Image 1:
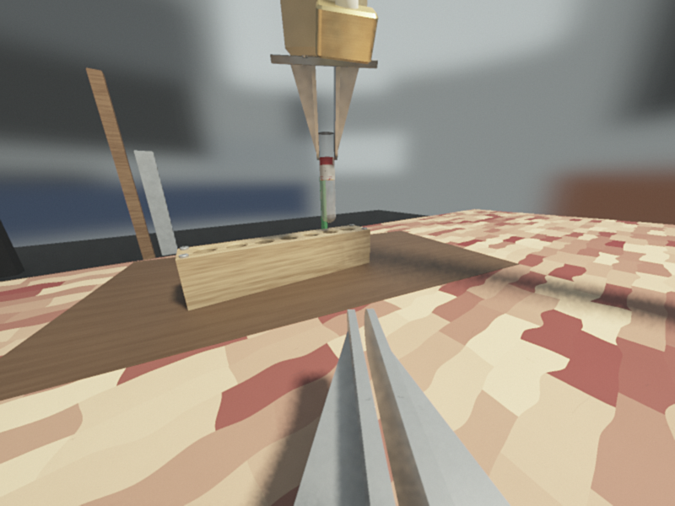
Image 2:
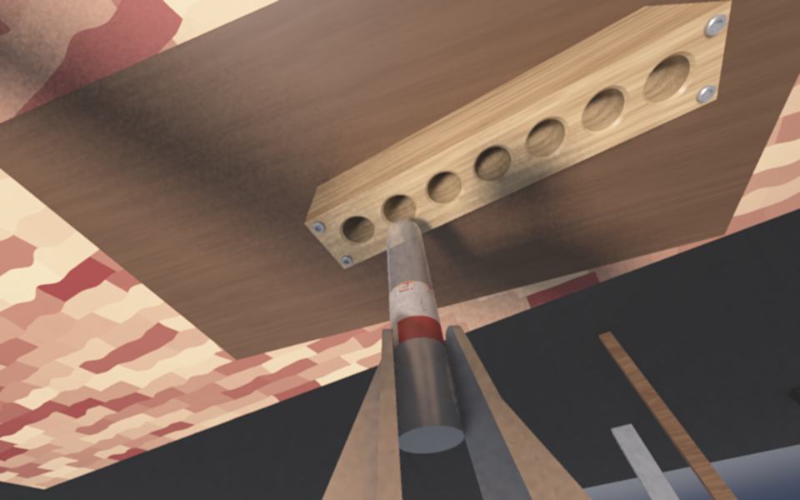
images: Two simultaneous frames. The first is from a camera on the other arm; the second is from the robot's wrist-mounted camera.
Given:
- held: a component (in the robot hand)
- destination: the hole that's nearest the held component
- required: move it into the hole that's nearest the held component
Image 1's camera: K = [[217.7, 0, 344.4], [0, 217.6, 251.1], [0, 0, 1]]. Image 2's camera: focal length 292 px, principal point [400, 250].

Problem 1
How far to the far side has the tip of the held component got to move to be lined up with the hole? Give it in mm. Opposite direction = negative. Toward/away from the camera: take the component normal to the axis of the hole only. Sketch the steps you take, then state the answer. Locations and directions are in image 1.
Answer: Image 1: tip at [328, 222], hole at [329, 231]
Image 2: tip at [402, 227], hole at [400, 211]
Let g be the gap along the axis, d the offset away from image 1's camera, and s the offset to the right in image 1
s ≈ -0.9 mm
In image 1 it looks 11.6 mm out along the axis: 0.98 g + 0.21 d = 11.6
In image 2 it looks 8.5 mm out along the axis: 0.51 g + 0.85 d - 0.13 s = 8.5
Solving: g = 11.2 mm, d = 3.2 mm
Final answer: -3.2
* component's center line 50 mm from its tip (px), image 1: [327, 179]
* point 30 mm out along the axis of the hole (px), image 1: [329, 206]
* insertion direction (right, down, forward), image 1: [0.01, 0.96, 0.30]
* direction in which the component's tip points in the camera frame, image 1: [0.01, 0.96, 0.30]
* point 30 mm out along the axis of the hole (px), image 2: [404, 244]
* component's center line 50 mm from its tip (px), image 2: [412, 299]
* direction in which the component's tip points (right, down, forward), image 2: [-0.06, -0.61, 0.79]
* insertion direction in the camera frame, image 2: [-0.06, -0.61, 0.79]
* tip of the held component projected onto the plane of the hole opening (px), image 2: [401, 216]
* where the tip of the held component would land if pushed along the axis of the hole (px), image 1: [329, 231]

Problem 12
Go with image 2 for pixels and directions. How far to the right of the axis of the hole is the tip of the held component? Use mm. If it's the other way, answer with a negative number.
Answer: 0.4
